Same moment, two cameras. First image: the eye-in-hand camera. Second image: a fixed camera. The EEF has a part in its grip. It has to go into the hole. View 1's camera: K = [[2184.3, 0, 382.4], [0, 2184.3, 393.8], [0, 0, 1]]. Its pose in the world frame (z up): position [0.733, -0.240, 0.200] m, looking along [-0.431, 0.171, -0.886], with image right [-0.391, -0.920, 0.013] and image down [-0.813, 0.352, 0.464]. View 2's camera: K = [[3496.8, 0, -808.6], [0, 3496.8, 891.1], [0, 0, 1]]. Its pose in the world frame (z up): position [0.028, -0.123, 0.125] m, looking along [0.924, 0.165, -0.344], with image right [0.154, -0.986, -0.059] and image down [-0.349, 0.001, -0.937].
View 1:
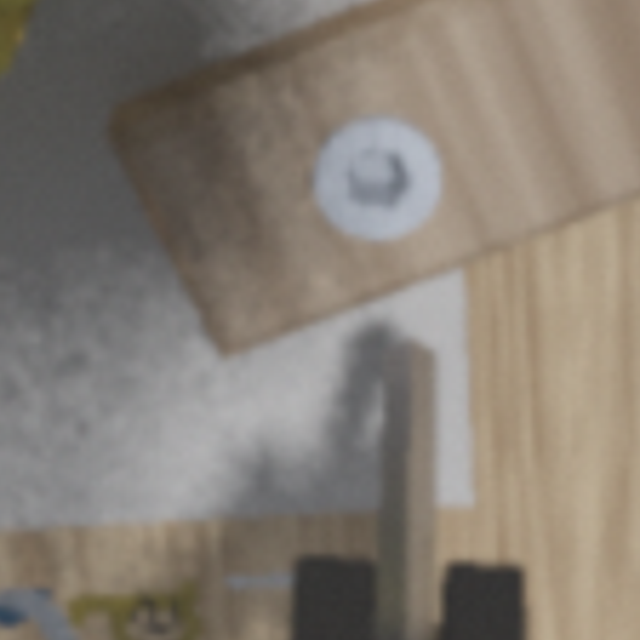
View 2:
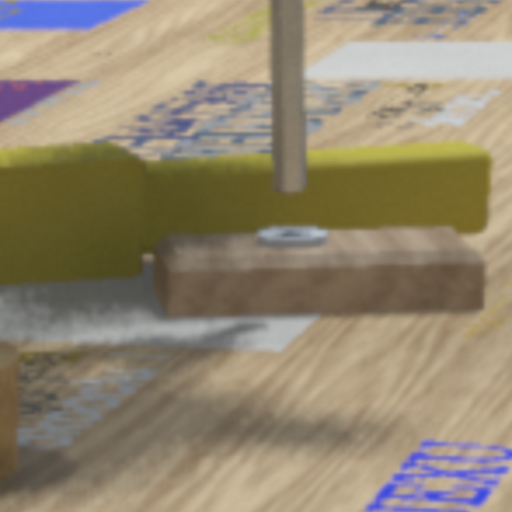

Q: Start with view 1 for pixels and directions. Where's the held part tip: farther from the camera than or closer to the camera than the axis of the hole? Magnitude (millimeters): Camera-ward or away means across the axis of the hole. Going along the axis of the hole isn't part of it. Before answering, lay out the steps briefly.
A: View 1: tip at (410, 361), hole at (377, 180)
View 2: tip at (290, 189), hole at (292, 233)
Let g be the gap along the axis, d the offset away from view 1's camera, and s the offset to the right in view 1
s ≈ 2.3 mm
In view 1 it looks 16.5 mm out along the axis: 0.38 g + 0.93 d - 0.01 s = 16.5
In view 2 it looks 7.4 mm out along the axis: 0.98 g - 0.17 d - 0.04 s = 7.4
Solving: g = 10.0 mm, d = 13.7 mm
Answer: farther, 13.7 mm
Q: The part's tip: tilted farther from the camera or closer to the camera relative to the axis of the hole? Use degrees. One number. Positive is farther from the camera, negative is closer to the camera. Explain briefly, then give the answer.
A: If it were straight, the part would be seen about 27° from end-on
It's seen about 34° from end-on
Its rear end leans 34 - 27 = 7° farther from the camera, so its tip points closer to the camera
Answer: -7
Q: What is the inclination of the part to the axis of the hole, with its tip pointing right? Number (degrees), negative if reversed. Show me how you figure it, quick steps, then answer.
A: Tip at (410, 361)
30 mm back along its center line: (406, 570)
If it were straight, that would be at (419, 532)
The difference has a component of 14.2 px left
At about 12.58 px/mm, that's 14.2 / 12.58 = 1.1 mm
Its rear end leans asin(1.1 / 30) = 2° that way, so its tip points right
Answer: +2
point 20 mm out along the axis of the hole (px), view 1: (380, 270)
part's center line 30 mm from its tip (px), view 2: (286, 13)
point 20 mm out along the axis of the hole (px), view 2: (298, 117)
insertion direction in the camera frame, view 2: [0.06, 0.94, 0.34]
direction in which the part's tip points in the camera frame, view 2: [0.15, 0.89, 0.42]
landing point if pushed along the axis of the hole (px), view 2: (287, 247)
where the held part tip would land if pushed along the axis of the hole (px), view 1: (408, 314)
